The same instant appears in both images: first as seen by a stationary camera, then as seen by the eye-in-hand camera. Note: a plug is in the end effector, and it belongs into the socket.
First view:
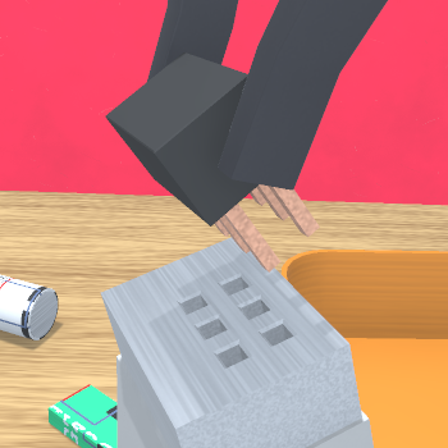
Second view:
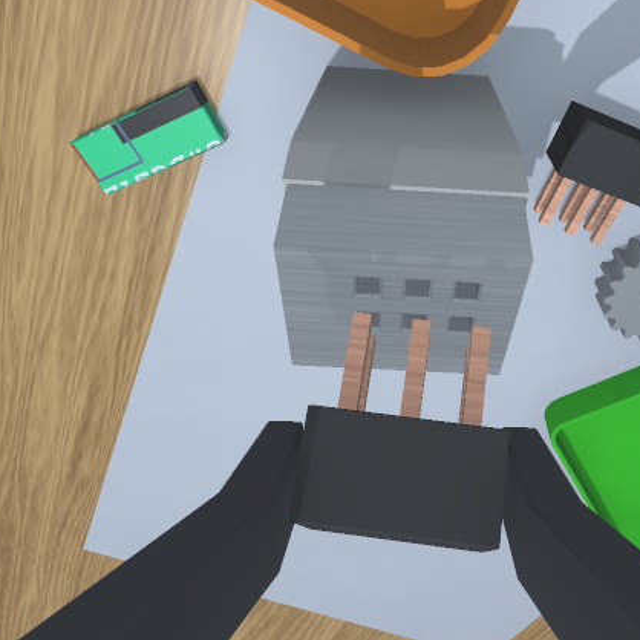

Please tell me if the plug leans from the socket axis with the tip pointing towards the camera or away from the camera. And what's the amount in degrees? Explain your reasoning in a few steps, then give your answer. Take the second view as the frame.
If it were straight, the plug would be seen about 49° from end-on
It's seen about 69° from end-on
Its rear end leans 69 - 49 = 20° away from the camera, so its tip points towards the camera
Answer: 20° towards
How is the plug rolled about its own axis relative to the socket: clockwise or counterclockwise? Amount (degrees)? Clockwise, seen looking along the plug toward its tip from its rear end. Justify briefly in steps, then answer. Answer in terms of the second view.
Across its tip, its midline runs from (357, 326) to (486, 341)
Matched to the socket, that would run from (356, 325) to (486, 342)
So it's rolled about 2° counterclockwise
Answer: 2° counterclockwise
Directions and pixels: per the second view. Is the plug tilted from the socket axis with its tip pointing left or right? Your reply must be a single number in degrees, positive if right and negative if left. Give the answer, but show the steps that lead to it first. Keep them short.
Tip at (421, 334)
30 mm back along its center line: (402, 474)
If it were straight, that would be at (420, 458)
The difference has a component of 18.4 px left
At about 5.26 px/mm, that's 18.4 / 5.26 = 3.5 mm
Its rear end leans asin(3.5 / 30) = 7° that way, so its tip points right
Answer: +7
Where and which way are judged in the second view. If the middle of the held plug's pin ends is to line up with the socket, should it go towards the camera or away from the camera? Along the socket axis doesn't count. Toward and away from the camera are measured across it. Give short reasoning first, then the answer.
The second view: tip at (421, 334), socket at (415, 307)
The first view: tip at (267, 229), socket at (233, 316)
Let g be the gap along the axis, d the offset away from the second view's camera, and s the offset to the right in the second view
s ≈ 1.4 mm
In the second view it looks 5.5 mm out along the axis: 0.73 g + 0.69 d = 5.5
In the first view it looks 17.9 mm out along the axis: 0.79 g - 0.21 d - 0.57 s = 17.9
Solving: g = 20.1 mm, d = -13.3 mm
Answer: Away
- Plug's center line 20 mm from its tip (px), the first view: (223, 169)
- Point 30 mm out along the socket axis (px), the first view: (208, 215)
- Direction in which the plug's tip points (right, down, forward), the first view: [0.53, 0.74, 0.41]
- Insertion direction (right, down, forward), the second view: [0.02, -0.81, 0.59]
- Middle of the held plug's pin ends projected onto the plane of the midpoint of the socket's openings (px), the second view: (421, 268)
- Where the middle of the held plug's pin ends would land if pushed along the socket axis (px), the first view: (281, 296)
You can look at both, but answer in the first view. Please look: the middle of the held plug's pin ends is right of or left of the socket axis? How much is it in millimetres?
12.8 mm right
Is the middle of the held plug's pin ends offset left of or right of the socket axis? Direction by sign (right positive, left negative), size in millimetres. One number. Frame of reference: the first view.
+12.8
